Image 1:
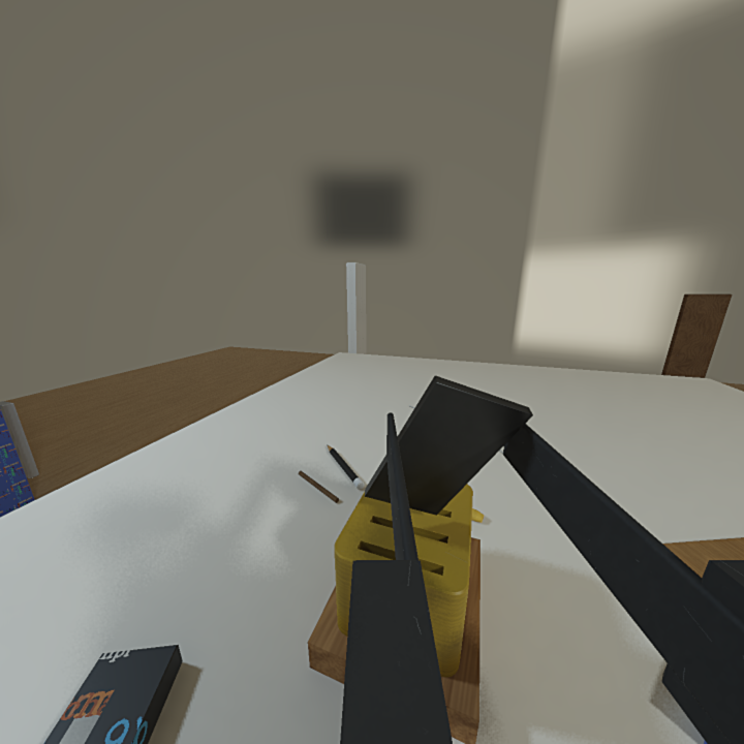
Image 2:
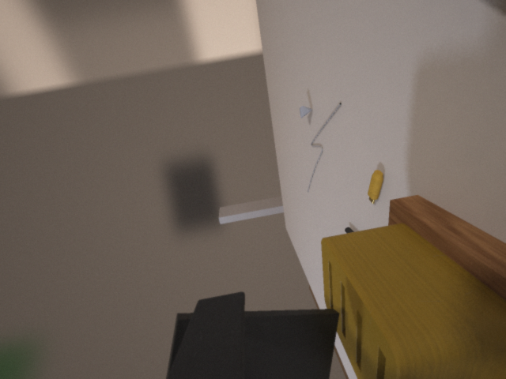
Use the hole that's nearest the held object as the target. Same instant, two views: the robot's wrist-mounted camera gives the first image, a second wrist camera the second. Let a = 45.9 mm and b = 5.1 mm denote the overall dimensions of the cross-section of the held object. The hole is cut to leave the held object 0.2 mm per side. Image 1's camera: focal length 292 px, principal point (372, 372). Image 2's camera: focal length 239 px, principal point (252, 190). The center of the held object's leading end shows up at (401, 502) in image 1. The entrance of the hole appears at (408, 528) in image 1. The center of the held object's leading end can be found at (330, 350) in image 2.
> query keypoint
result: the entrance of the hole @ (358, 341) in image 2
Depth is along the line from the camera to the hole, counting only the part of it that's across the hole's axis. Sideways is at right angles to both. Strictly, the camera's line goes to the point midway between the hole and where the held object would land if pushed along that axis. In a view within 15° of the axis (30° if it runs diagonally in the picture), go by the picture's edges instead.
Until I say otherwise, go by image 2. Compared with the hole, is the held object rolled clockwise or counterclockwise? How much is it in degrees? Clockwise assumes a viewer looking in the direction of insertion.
20° counterclockwise

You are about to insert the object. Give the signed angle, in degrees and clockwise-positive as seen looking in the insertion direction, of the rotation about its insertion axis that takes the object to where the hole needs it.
+20°

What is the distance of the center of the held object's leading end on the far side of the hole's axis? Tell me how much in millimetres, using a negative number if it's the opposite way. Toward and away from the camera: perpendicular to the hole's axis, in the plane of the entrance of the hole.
+5.4

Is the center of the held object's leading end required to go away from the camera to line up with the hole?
no

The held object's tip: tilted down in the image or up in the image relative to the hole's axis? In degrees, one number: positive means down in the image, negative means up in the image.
+3

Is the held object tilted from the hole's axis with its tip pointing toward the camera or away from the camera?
away

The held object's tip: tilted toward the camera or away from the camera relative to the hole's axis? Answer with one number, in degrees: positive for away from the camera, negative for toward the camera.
+28
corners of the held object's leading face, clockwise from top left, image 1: (365, 488), (435, 507), (436, 515), (364, 496)
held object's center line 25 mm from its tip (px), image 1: (419, 479)
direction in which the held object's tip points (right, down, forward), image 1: [-0.34, 0.75, 0.56]
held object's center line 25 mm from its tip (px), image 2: (293, 354)
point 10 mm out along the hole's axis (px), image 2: (341, 345)
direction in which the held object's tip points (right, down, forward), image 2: [0.92, 0.16, 0.36]
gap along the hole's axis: 15.8 mm
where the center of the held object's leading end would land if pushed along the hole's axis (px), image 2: (357, 344)
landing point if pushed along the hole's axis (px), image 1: (400, 524)
